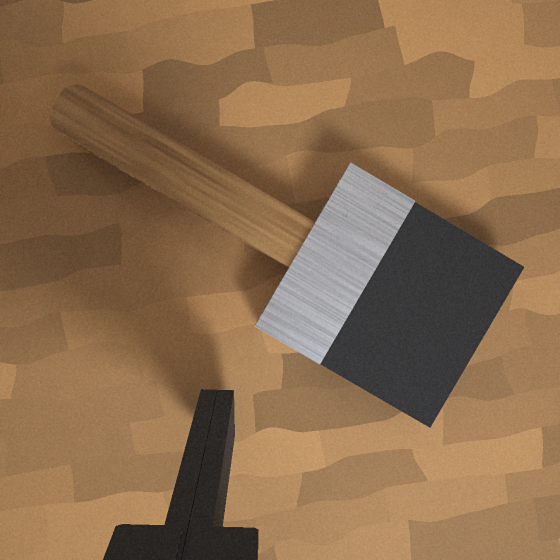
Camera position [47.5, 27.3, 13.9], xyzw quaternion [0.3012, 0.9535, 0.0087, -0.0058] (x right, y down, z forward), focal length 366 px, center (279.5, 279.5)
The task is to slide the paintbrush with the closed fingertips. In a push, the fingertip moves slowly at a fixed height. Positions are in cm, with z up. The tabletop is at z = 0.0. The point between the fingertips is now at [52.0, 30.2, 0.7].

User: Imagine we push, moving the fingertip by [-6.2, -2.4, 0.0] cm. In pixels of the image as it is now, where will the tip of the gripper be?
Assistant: [322, 260]

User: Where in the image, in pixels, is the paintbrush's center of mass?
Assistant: [320, 257]

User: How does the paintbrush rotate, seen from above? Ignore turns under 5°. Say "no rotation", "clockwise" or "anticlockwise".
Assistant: no rotation

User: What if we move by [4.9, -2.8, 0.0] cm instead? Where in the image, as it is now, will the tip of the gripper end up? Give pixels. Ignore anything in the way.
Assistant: [61, 427]
